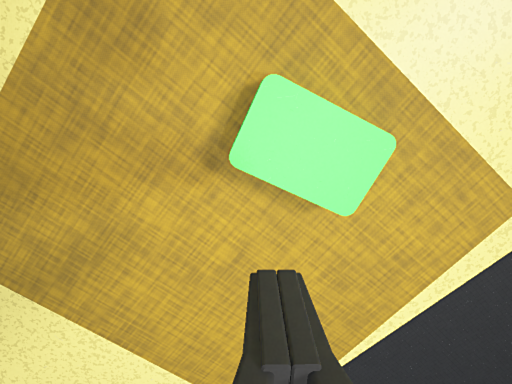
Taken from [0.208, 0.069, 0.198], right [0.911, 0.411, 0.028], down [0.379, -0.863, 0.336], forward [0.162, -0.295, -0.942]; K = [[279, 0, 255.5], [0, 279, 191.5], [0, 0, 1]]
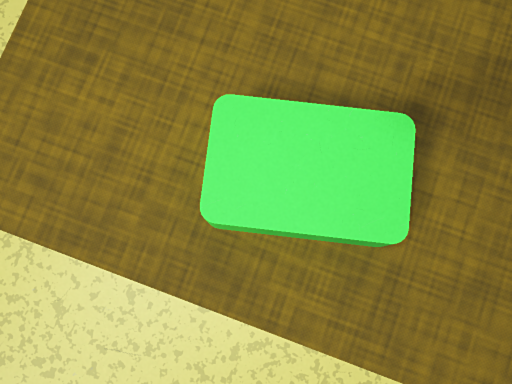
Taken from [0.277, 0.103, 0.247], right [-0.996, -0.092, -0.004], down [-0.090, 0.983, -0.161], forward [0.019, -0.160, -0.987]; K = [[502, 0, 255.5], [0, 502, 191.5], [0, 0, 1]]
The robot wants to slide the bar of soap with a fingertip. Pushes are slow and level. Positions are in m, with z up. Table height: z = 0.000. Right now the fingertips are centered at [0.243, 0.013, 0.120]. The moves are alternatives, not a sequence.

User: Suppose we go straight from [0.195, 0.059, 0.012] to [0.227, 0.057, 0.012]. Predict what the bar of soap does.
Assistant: It slides along with almost no turn.

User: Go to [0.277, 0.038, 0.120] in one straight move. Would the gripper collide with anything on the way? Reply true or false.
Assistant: false

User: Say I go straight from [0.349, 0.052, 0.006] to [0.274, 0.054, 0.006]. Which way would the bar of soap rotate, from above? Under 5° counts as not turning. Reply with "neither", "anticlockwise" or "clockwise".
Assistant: neither

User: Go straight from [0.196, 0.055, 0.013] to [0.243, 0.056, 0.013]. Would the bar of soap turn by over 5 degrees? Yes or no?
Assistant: No

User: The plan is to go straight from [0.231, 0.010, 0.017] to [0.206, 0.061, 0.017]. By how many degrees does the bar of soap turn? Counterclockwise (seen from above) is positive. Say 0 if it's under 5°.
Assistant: -37

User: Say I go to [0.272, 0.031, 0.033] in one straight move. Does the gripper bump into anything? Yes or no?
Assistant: No
